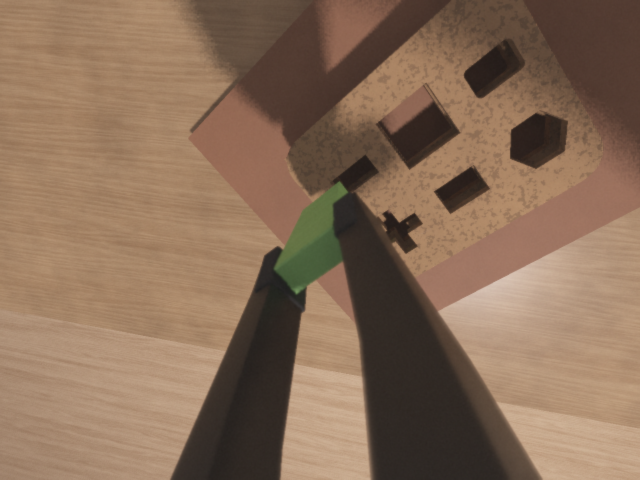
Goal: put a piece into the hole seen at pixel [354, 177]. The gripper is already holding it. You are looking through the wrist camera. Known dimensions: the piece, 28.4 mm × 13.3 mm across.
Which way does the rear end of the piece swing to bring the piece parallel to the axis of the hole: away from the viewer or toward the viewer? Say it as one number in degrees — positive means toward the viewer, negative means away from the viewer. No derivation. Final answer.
-5

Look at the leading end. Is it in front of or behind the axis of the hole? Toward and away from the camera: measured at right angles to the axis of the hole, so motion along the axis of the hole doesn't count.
Behind

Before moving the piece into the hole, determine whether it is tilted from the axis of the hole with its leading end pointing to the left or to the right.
Left
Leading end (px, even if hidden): (327, 204)
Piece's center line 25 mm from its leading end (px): (324, 215)
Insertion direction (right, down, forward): [0.17, -0.41, 0.90]
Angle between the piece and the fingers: 11°

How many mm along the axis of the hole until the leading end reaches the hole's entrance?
Can't tell exactly when looking along the axis: probably 4 to 28 mm. A look from the side would help.
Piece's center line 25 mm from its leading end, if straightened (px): (321, 218)
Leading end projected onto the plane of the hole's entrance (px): (332, 193)
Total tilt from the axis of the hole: 6°
